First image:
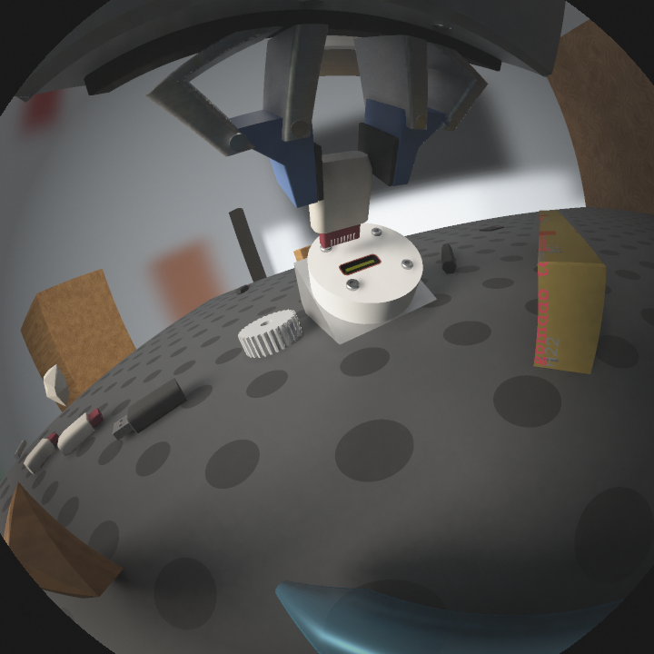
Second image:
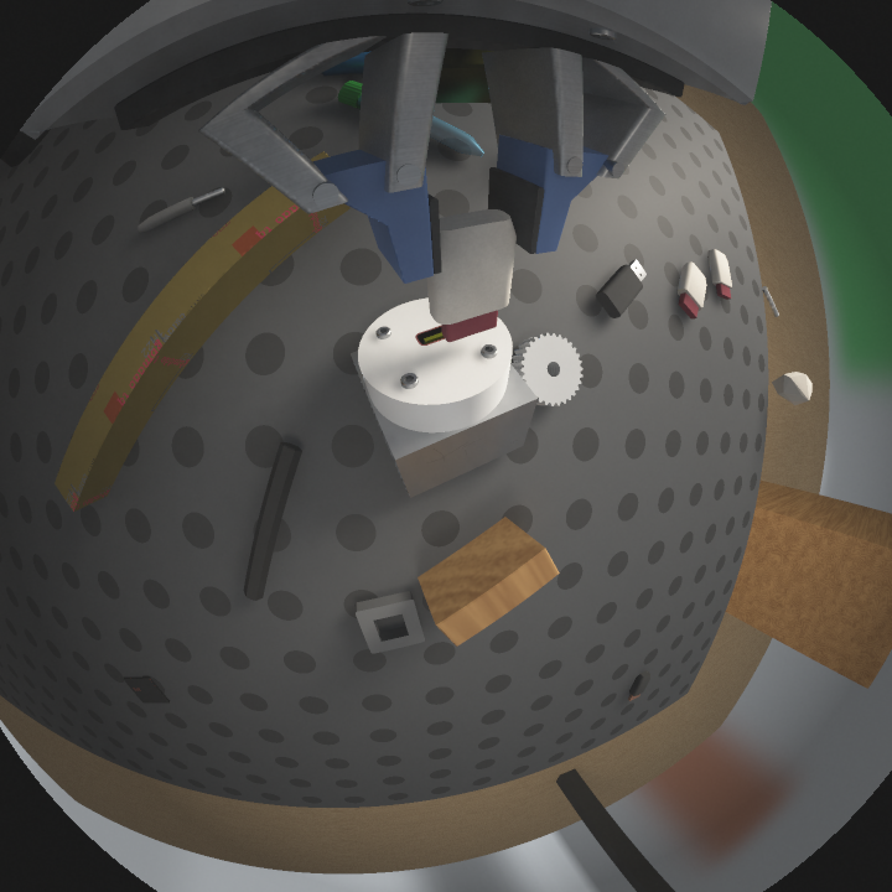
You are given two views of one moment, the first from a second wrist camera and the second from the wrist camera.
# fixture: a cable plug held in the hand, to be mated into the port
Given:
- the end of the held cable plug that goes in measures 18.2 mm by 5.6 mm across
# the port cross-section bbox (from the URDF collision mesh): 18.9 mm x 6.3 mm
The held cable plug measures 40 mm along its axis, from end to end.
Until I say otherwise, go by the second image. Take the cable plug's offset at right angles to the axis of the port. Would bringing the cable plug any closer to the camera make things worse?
Yes
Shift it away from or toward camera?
Away
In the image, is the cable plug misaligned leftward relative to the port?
No
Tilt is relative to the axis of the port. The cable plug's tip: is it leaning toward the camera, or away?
away
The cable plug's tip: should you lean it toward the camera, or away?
toward
